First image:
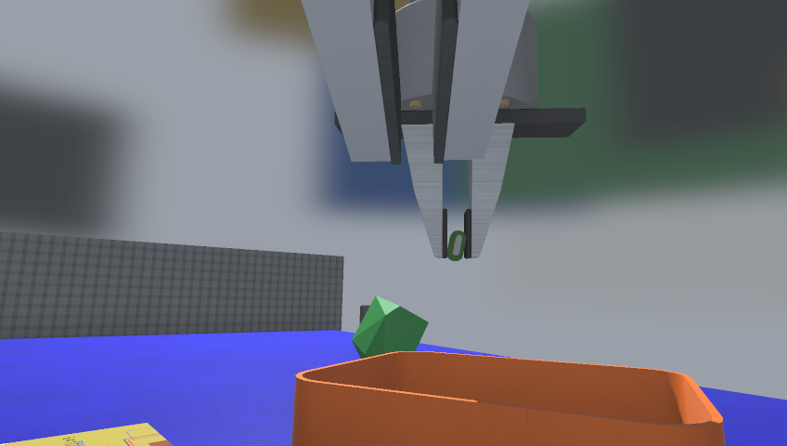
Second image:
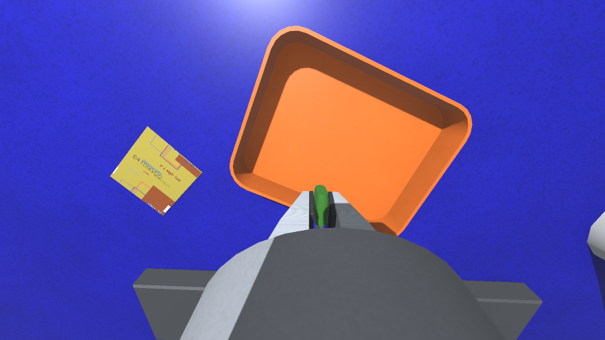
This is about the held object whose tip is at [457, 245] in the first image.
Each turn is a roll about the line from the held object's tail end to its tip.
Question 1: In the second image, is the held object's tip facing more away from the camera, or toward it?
away

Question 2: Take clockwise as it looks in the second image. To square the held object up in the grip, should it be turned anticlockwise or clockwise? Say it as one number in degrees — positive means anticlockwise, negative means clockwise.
-11.0

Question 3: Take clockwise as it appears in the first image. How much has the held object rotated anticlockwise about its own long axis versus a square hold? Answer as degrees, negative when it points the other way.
-11.0

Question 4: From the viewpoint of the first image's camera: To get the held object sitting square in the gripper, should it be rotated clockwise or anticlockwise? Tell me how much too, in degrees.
anticlockwise, 11.0°
